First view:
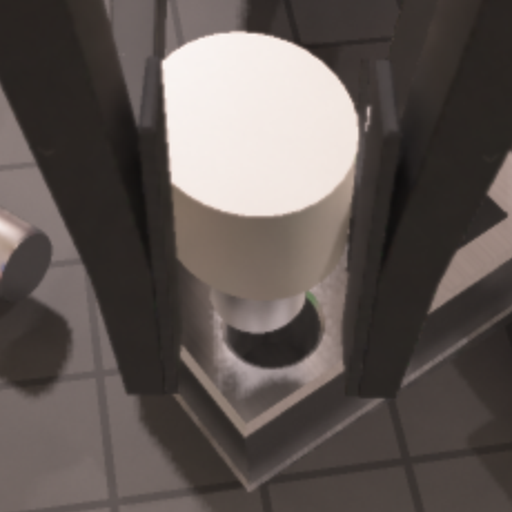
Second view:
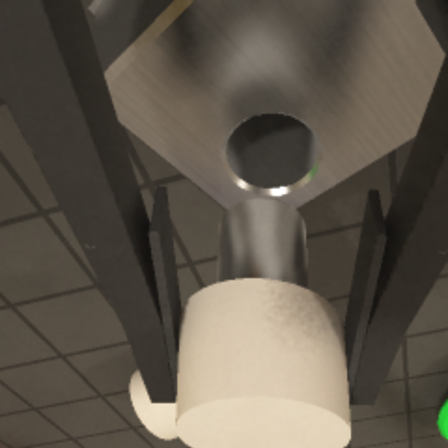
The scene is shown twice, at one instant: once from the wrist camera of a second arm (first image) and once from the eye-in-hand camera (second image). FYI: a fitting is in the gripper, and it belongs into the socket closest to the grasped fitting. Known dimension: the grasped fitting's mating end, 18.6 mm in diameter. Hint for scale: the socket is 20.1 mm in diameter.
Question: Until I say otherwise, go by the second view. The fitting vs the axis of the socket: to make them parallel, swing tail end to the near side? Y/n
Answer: yes
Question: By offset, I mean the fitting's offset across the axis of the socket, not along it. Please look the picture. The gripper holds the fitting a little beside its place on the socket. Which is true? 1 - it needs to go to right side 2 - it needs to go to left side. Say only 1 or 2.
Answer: 1
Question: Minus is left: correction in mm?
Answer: 2 mm
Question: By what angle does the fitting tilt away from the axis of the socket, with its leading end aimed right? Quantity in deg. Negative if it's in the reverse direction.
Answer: 0
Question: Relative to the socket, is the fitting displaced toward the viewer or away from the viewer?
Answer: Away from the viewer
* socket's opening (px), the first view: (273, 323)
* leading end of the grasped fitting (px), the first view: (258, 292)
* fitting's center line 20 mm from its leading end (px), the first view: (254, 231)
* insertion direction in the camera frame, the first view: [0.04, 0.39, 0.92]
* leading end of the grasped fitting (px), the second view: (261, 227)
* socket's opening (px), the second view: (271, 156)
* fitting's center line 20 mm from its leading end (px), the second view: (263, 307)
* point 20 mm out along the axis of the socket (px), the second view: (272, 228)
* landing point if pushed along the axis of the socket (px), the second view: (261, 169)
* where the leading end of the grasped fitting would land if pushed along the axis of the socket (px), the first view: (261, 336)
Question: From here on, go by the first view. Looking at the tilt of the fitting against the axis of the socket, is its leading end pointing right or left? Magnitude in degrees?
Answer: 0°
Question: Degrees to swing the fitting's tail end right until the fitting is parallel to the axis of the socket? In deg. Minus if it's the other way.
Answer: 0
